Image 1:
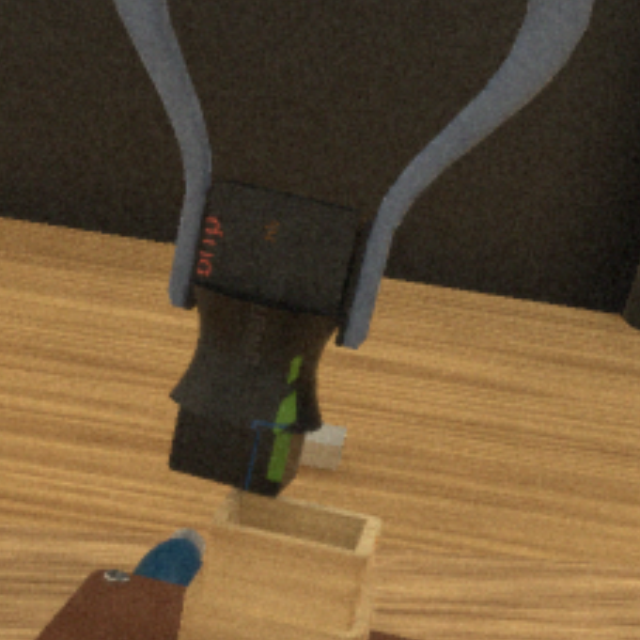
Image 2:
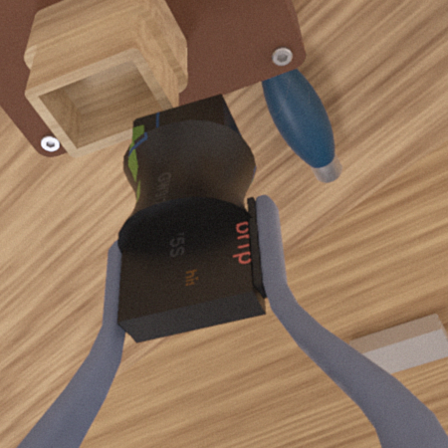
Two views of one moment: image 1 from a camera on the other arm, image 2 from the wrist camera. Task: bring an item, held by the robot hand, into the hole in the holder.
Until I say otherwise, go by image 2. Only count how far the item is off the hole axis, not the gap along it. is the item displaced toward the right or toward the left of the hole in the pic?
toward the right
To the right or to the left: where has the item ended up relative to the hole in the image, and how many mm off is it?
To the right, 17.8 mm
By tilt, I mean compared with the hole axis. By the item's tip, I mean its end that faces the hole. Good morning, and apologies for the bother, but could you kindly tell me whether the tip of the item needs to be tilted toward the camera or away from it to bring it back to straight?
Away
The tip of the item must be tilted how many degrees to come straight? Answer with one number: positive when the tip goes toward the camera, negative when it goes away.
-5°
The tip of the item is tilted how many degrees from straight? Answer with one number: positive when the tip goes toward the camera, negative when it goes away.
+5°
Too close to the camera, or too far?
Too far.
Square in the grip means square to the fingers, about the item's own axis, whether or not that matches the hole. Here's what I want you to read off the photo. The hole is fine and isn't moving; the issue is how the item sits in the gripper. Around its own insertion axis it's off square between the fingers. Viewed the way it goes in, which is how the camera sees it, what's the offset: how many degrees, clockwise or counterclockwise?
4 degrees clockwise
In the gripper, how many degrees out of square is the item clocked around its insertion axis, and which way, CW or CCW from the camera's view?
4° CW
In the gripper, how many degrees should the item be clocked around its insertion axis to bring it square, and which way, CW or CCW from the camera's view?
4° CCW
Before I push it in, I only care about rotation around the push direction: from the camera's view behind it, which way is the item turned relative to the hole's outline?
Clockwise
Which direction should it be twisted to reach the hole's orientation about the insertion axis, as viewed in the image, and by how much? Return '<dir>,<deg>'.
counterclockwise,3
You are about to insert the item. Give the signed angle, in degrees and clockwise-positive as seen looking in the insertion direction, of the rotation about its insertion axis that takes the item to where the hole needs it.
-3°
